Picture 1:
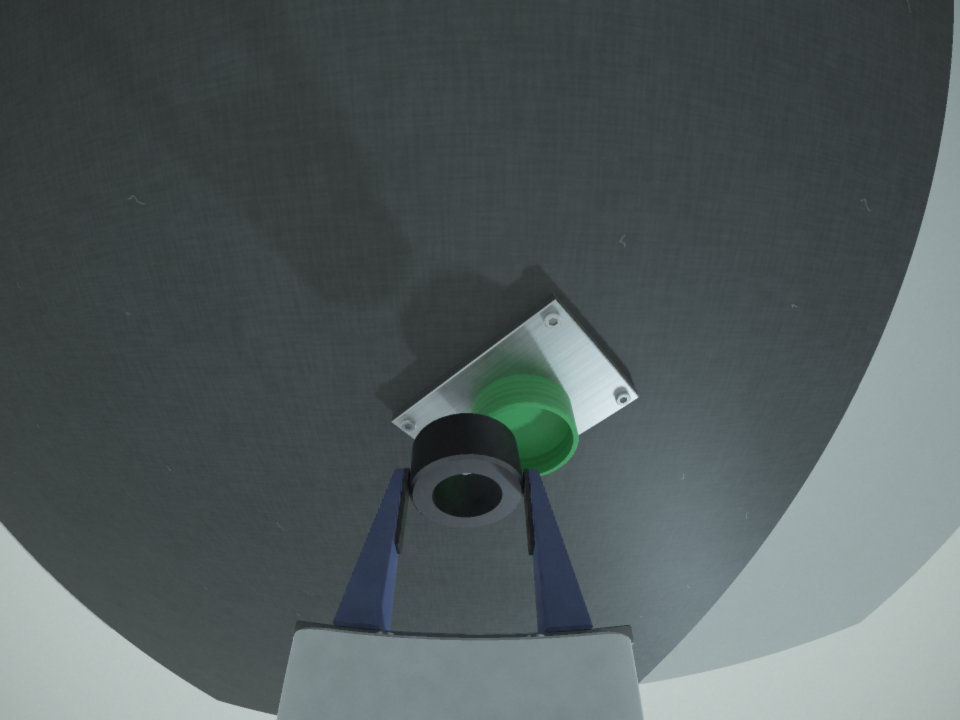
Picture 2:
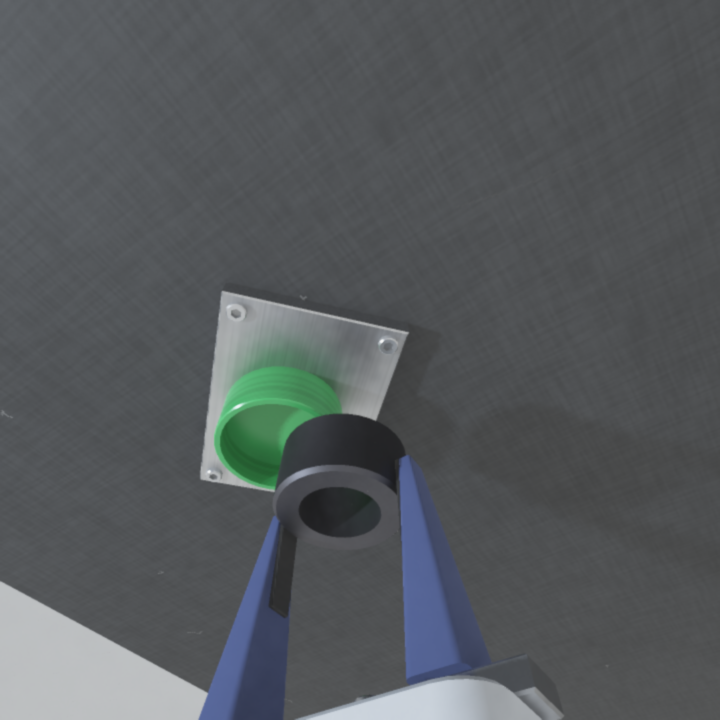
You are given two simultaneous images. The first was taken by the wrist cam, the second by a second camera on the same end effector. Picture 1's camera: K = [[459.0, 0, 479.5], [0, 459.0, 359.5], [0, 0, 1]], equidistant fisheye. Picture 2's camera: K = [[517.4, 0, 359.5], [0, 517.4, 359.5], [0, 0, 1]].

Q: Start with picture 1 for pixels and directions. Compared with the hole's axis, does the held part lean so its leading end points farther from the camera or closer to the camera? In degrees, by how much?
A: 1 degree farther

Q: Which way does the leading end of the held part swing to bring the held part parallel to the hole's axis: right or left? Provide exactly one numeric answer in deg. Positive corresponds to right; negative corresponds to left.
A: +4

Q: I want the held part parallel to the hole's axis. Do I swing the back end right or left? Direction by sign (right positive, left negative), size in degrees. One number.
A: -4

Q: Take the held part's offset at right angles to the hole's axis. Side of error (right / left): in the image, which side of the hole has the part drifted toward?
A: Left

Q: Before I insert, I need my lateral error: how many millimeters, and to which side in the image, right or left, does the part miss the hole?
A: 22.4 mm, left

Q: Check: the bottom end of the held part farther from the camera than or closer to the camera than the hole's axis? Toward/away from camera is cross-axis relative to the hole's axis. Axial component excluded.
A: closer

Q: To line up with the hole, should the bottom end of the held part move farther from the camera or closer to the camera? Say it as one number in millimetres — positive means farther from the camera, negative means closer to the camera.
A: +8.1
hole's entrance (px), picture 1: (524, 444)
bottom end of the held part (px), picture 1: (464, 452)
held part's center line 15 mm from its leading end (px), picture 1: (466, 484)
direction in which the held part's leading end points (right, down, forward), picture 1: [-0.06, -0.56, 0.83]
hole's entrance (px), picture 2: (277, 448)
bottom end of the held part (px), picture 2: (344, 458)
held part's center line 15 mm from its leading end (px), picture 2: (341, 497)
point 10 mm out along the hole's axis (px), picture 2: (273, 470)
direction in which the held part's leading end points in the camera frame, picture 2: [0.04, -0.61, 0.79]
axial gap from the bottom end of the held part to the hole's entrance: 11.1 mm
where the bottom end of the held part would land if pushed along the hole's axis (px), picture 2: (345, 433)
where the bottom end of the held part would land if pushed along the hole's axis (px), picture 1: (465, 431)

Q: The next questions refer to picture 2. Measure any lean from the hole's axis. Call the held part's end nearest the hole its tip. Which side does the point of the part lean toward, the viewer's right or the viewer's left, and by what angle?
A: The viewer's right, 2°

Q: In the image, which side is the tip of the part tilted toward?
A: Right
